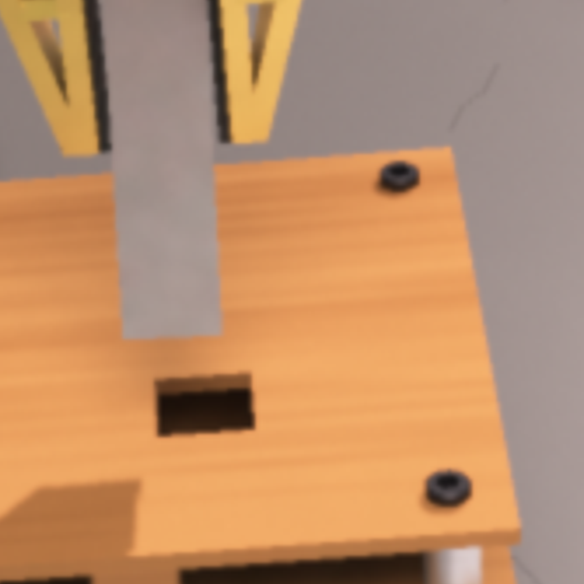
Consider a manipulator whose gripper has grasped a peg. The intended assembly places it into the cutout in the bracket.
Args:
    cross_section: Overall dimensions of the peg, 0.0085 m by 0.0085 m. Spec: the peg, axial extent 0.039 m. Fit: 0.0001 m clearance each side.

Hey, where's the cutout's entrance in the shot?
[204, 404]
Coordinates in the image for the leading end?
[171, 315]
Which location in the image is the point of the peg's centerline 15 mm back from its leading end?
[162, 156]
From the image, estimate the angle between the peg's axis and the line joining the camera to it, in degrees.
64
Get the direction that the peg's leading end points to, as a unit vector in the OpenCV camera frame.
[0.06, 0.95, 0.32]
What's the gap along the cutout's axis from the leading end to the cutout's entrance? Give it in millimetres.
12.2 mm
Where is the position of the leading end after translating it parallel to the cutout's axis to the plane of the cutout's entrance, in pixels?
[182, 430]
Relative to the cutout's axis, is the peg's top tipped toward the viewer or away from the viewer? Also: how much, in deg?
8° away
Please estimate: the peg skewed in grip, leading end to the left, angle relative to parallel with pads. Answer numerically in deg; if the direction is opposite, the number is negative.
2
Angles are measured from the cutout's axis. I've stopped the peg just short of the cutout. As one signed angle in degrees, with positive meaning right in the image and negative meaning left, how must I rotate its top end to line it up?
-2°
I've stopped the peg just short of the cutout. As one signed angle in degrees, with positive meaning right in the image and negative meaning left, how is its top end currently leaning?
2°
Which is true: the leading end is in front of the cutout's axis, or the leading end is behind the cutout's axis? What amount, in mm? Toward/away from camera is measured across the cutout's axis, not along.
3.6 mm in front
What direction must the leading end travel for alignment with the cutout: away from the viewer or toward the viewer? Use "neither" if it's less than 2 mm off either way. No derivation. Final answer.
Away
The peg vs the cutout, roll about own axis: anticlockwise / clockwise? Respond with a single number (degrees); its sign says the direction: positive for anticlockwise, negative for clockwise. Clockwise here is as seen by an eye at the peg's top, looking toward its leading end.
0
